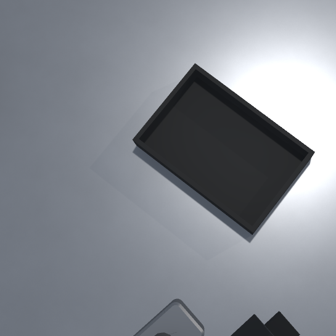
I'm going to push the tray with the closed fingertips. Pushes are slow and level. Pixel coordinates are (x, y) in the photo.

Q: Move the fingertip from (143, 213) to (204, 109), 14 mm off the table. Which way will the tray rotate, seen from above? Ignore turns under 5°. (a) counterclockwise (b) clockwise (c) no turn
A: b

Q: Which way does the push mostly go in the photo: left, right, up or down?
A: up
